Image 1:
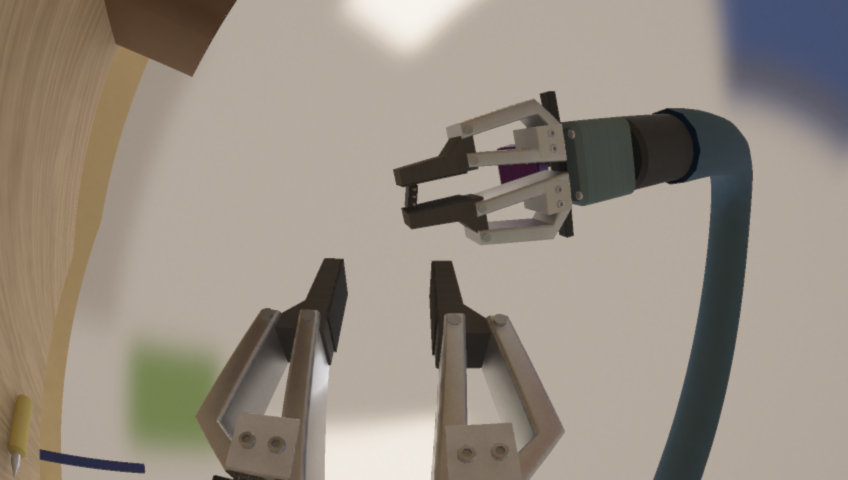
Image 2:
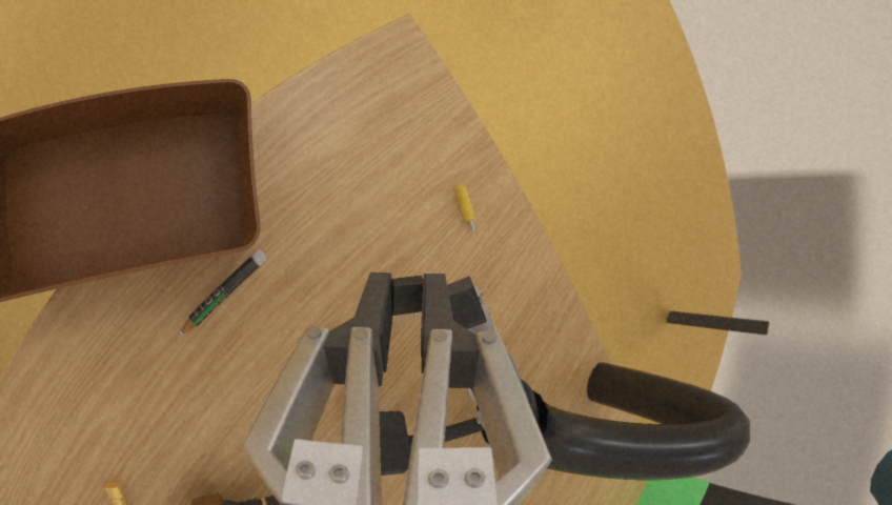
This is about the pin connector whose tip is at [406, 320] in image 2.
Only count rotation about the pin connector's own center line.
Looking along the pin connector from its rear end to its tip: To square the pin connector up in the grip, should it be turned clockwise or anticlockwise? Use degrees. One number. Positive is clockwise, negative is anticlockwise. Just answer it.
+16
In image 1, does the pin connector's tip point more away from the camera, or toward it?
toward
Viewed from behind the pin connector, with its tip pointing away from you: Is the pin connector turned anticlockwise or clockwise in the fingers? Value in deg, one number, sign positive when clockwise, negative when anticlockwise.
-16
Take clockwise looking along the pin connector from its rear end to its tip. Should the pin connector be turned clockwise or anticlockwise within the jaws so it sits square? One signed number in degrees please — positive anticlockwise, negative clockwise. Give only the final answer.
-16
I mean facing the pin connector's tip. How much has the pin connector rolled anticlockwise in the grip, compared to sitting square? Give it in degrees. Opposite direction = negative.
-16
